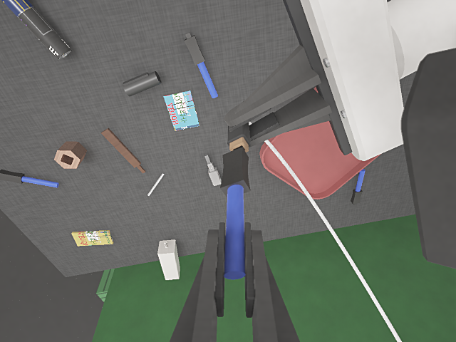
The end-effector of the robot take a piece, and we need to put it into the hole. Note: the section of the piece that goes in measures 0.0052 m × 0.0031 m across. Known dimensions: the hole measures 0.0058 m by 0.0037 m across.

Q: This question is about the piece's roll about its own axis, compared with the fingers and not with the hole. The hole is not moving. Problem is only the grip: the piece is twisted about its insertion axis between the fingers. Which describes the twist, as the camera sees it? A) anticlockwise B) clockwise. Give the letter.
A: A

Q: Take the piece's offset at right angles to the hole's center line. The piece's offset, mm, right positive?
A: -2 mm

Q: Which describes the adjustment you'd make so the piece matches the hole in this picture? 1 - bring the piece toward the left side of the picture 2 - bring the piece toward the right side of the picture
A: 2
